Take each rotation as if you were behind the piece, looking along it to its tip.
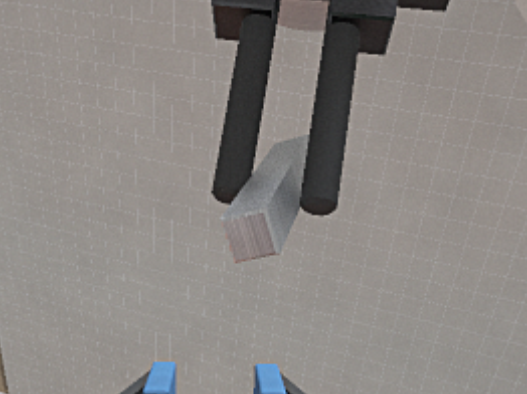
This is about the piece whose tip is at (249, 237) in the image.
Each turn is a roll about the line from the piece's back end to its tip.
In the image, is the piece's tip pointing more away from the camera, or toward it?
toward
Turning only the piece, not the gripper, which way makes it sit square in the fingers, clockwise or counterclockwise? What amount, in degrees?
counterclockwise, 23°
